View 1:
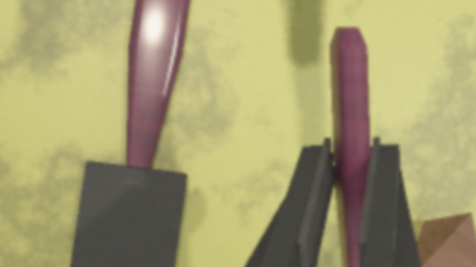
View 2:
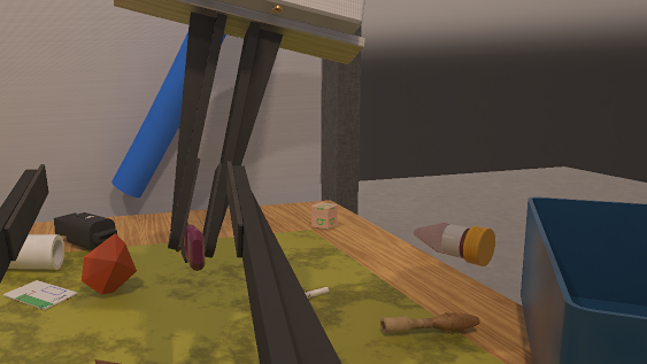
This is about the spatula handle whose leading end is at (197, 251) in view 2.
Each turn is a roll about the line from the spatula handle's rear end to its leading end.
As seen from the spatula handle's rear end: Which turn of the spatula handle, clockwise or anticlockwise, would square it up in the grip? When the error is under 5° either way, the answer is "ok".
anticlockwise

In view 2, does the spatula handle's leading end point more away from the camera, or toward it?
toward
